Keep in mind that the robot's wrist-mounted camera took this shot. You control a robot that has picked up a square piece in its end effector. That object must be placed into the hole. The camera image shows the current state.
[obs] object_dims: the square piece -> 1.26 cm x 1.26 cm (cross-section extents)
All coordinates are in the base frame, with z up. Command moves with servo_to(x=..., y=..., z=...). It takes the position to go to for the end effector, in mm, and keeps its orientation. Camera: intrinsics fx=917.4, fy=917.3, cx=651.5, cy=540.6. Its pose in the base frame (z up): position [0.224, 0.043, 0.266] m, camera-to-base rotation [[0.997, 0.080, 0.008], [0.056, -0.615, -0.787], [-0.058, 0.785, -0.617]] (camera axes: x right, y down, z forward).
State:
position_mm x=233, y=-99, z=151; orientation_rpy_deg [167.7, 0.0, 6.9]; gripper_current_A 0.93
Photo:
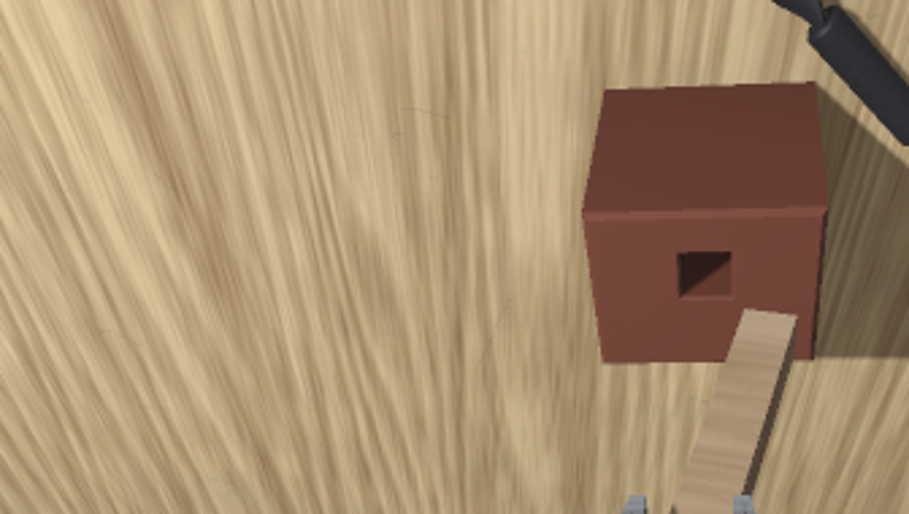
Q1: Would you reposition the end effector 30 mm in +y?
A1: servo_to(x=233, y=-69, z=151)
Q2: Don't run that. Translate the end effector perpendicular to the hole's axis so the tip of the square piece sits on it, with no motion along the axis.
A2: servo_to(x=217, y=-100, z=151)
